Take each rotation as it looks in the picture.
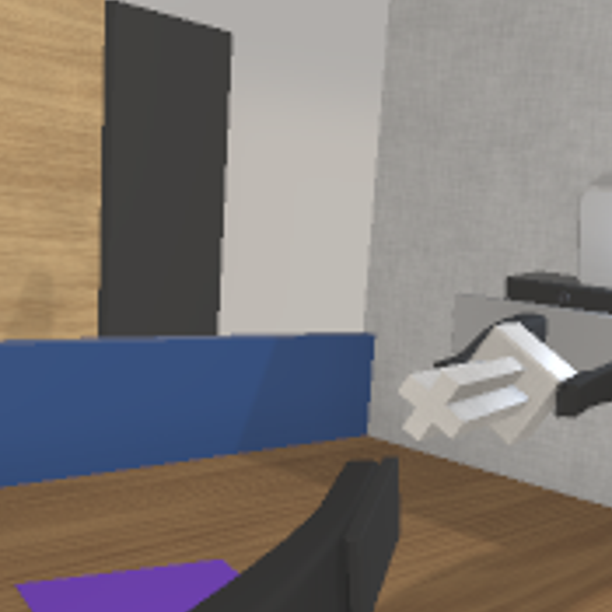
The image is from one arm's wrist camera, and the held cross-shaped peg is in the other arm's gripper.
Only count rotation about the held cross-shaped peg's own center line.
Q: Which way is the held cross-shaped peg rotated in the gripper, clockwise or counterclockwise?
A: Clockwise
